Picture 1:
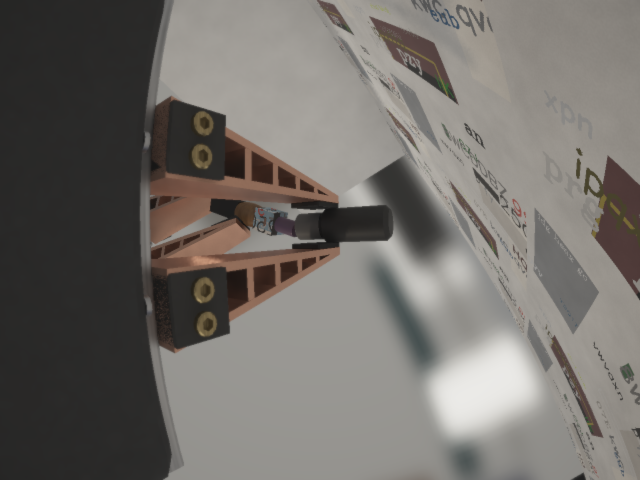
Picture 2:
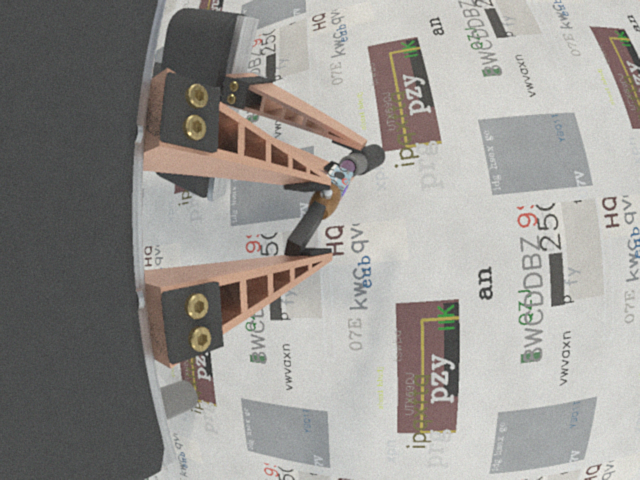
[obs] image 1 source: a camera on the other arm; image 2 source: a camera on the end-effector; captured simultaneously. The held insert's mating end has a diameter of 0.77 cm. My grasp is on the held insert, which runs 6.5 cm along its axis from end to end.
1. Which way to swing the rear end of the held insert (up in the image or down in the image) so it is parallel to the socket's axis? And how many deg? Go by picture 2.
19° up
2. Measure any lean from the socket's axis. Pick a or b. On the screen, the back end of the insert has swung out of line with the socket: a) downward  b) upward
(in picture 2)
a
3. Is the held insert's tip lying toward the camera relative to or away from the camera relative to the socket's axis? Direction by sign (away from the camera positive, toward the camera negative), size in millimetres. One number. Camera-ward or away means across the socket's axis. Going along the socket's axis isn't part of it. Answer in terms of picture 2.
-1.2
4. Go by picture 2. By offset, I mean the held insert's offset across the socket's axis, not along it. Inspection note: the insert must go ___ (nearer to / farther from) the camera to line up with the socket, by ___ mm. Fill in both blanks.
Farther from, 1.2 mm
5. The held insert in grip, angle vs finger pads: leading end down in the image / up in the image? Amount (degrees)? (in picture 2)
39° up
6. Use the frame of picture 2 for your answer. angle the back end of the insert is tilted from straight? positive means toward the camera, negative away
-6°
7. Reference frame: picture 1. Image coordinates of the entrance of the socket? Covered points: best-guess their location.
[300, 227]
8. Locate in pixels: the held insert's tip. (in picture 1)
[296, 229]
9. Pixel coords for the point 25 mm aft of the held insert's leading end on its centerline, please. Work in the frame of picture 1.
[260, 217]
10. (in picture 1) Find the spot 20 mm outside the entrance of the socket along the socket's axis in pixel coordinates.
[264, 228]
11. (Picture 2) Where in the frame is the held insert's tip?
[348, 166]
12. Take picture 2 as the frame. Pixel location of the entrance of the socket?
[348, 167]
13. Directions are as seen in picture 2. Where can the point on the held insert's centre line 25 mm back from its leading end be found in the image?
[330, 192]
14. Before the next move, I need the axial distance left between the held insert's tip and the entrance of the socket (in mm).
2.2
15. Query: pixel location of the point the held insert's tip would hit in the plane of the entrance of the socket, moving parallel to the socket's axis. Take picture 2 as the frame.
[350, 165]
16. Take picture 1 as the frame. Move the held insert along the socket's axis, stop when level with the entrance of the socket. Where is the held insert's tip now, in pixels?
[300, 229]
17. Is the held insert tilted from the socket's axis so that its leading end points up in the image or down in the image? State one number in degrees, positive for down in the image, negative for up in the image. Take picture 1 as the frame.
17
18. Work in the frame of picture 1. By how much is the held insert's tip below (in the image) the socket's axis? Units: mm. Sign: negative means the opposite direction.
1.2
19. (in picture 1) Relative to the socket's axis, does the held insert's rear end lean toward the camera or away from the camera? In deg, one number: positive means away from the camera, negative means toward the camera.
10
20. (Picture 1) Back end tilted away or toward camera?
away
